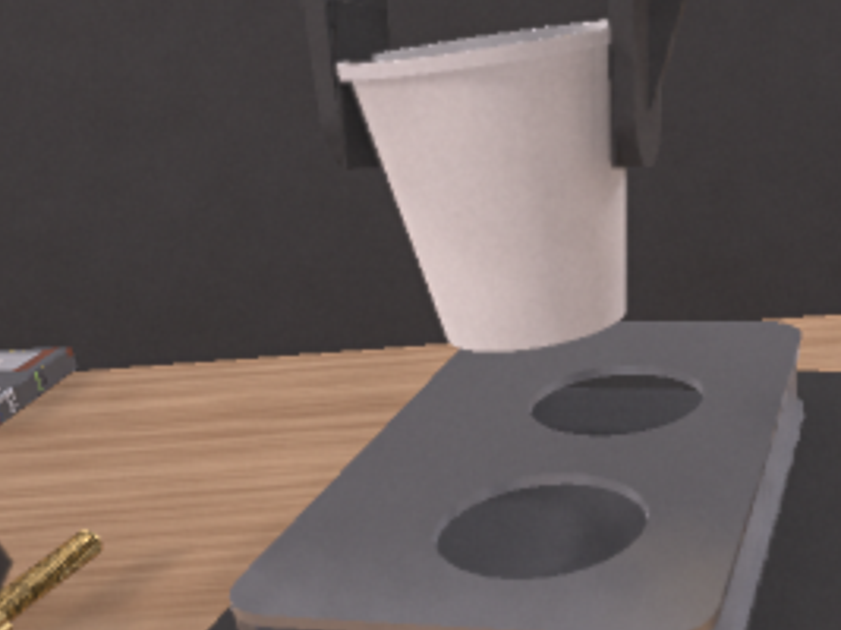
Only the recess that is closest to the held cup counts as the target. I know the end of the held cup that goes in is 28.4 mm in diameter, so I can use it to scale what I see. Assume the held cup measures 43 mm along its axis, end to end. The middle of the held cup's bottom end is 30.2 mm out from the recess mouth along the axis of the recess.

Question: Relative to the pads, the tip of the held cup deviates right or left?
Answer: Right
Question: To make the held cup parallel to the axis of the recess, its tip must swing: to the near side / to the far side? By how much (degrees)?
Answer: 4° to the far side
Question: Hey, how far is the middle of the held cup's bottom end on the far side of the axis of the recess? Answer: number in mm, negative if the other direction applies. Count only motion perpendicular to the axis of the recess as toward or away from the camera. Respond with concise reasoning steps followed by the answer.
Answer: Tip at (537, 322), recess at (541, 522)
Gap along the axis ≈ 30.2 mm
Pushed straight in, it lands at (558, 491)
Its miss has a component of 28.6 px to the far side
Scale that way ≈ 2.82 px/mm
Offset = 28.6 / 2.82 = 10.1 mm
Answer: 10.1
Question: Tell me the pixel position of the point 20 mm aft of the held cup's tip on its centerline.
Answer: (514, 196)
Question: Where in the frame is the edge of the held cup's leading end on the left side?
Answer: (448, 337)
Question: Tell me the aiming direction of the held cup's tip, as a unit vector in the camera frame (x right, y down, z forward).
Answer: [0.13, 0.92, 0.37]
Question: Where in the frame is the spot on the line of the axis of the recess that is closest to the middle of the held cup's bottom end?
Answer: (518, 347)
